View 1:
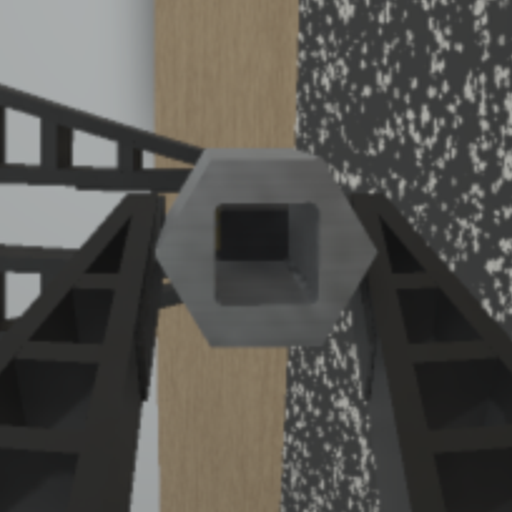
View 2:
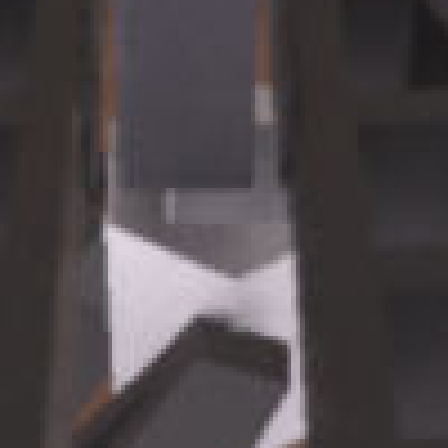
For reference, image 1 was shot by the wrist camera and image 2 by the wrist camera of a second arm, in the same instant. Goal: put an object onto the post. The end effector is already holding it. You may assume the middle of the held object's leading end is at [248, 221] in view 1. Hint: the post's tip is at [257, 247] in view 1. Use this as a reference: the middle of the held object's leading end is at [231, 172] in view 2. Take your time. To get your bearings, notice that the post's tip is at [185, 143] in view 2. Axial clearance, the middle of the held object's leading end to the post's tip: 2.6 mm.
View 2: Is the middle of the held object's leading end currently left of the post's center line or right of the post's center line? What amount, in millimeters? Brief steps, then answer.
Leading end at [231, 172], post at [185, 143]
Gap along the axis ≈ 2.6 mm
Pushed straight on, it lands at [232, 155]
Its miss has a component of 47.4 px right
Scale that way ≈ 10.33 px/mm
Offset = 47.4 / 10.33 = 4.6 mm
Answer: right, 4.6 mm

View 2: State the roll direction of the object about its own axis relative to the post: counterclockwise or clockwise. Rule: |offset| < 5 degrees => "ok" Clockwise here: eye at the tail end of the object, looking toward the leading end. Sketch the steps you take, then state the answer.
Across its leading end, its midline runs from [107, 171] to [355, 169]
Matched to the post, that would run from [107, 171] to [355, 169]
So it's rolled about 0°
Answer: ok

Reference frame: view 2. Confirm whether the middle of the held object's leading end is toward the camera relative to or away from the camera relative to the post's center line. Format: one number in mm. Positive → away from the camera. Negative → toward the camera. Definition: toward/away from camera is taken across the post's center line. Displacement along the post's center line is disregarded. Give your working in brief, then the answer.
Leading end at [231, 172], post at [185, 143]
Gap along the axis ≈ 2.6 mm
Pushed straight on, it lands at [232, 155]
Its miss has a component of 11.0 px toward the camera
Scale that way ≈ 7.36 px/mm
Offset = 11.0 / 7.36 = 1.5 mm
Answer: -1.5
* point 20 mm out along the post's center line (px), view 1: [263, 265]
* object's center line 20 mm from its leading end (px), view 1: [257, 237]
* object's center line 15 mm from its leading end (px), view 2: [229, 260]
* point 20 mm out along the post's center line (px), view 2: [184, 266]
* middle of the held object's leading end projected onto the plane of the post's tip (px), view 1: [248, 220]

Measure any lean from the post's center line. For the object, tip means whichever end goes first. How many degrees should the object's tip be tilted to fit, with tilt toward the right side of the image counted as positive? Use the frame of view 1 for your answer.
2°
